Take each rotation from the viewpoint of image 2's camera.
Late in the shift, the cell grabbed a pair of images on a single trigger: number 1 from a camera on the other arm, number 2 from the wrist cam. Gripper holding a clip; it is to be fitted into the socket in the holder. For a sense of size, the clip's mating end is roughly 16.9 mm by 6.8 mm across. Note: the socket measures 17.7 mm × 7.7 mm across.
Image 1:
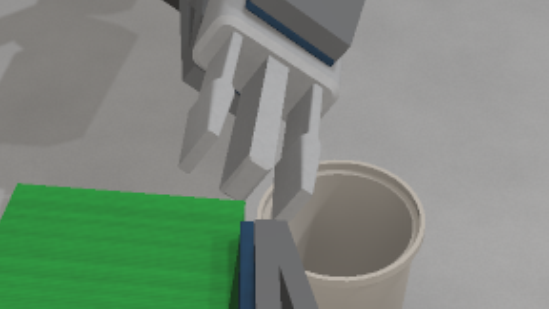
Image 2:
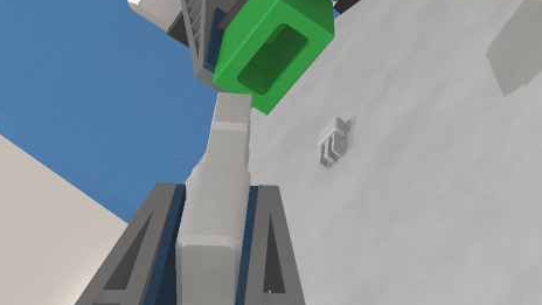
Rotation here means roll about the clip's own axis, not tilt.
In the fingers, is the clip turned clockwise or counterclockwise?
clockwise
